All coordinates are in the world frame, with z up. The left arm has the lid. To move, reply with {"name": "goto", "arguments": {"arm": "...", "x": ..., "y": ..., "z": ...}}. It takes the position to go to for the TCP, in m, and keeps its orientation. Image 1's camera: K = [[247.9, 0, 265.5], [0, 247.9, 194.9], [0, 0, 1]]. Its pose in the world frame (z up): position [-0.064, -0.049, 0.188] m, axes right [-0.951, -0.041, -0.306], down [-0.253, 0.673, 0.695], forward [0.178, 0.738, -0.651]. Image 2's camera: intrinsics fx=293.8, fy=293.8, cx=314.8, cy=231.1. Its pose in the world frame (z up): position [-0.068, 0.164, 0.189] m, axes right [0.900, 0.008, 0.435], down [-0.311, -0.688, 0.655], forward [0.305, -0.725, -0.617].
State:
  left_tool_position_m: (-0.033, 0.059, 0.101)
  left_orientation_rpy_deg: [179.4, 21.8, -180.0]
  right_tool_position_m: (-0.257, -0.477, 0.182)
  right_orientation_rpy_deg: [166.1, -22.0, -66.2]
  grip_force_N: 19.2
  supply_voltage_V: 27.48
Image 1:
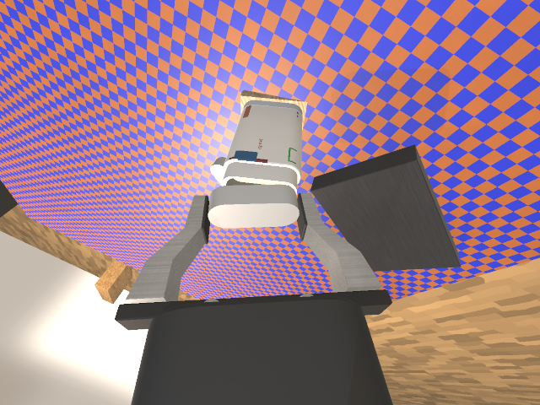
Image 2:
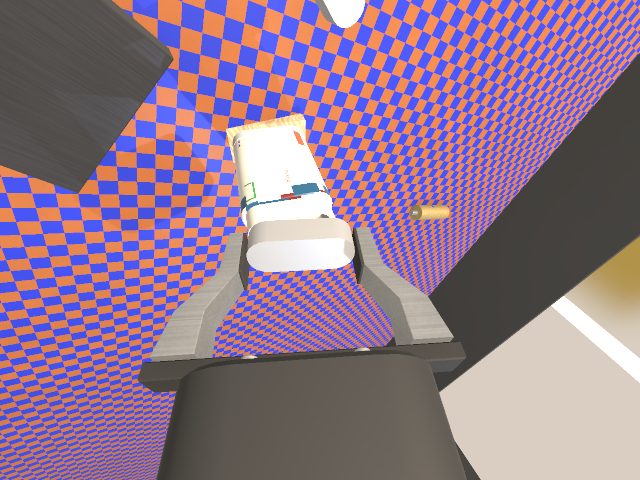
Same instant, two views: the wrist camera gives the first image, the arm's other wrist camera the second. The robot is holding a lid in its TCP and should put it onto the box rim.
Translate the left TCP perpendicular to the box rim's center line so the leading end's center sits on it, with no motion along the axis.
{"name": "goto", "arguments": {"arm": "left", "x": -0.035, "y": 0.058, "z": 0.101}}

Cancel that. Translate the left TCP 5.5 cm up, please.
{"name": "goto", "arguments": {"arm": "left", "x": -0.033, "y": 0.059, "z": 0.156}}
